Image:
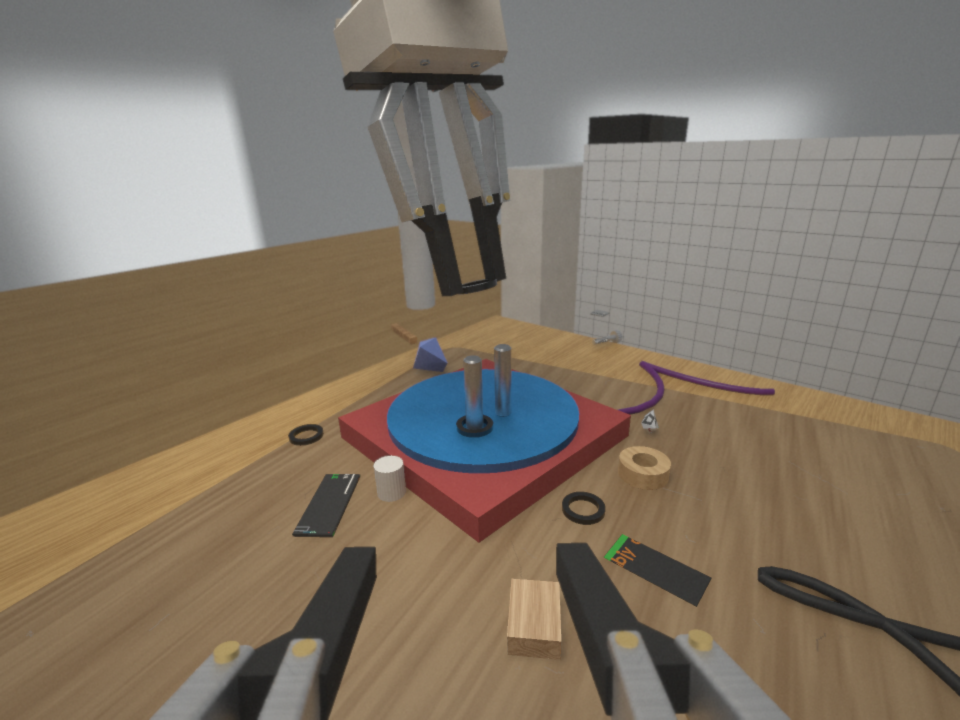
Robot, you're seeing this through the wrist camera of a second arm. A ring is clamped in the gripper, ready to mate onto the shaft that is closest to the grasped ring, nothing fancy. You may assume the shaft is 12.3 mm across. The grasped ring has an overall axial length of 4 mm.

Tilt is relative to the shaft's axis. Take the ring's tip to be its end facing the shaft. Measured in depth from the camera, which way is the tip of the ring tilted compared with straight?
Toward the camera
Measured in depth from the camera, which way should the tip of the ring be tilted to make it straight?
Away from the camera
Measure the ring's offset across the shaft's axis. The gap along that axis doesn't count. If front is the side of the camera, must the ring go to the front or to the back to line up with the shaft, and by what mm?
To the back, 4.3 mm.
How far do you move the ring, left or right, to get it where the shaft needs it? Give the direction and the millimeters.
4.0 mm left
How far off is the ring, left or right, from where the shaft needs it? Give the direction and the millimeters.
4.0 mm right
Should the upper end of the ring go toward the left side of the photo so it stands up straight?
No
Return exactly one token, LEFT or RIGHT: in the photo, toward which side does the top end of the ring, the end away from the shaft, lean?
LEFT
